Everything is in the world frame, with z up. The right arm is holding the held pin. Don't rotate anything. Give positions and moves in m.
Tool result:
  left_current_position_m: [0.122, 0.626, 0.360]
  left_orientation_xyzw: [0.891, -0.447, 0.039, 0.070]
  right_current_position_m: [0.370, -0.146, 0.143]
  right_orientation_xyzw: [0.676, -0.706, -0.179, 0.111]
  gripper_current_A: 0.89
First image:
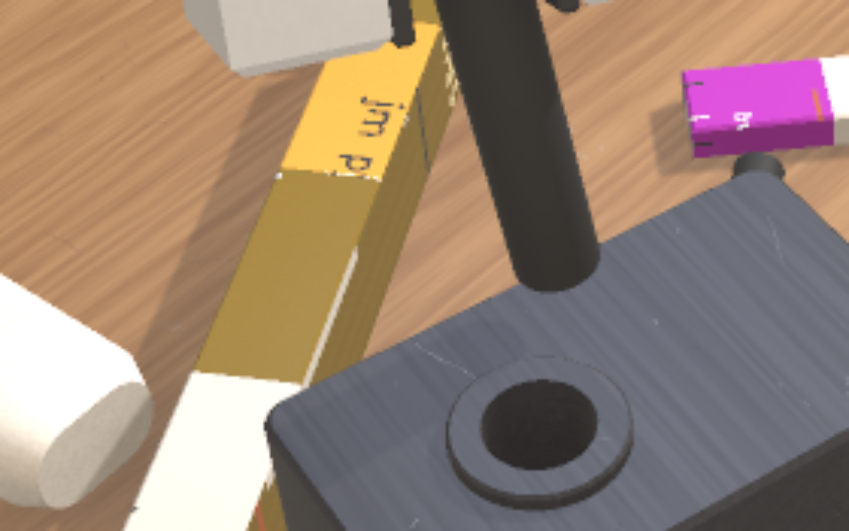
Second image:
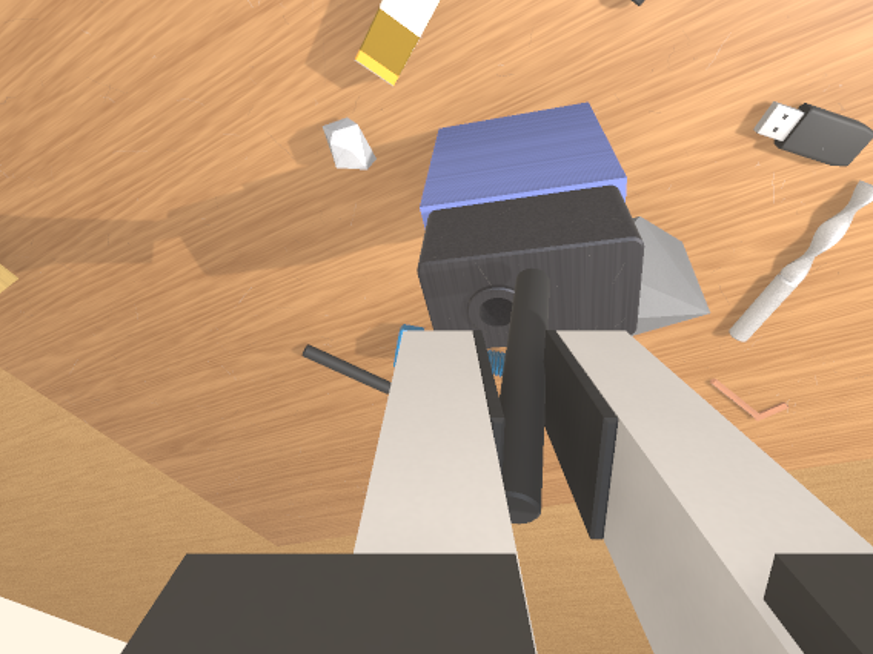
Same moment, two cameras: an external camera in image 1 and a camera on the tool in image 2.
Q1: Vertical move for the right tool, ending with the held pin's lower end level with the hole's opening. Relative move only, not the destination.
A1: [0.000, 0.000, -0.004]
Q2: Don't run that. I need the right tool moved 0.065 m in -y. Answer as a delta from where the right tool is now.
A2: [0.000, -0.065, 0.000]
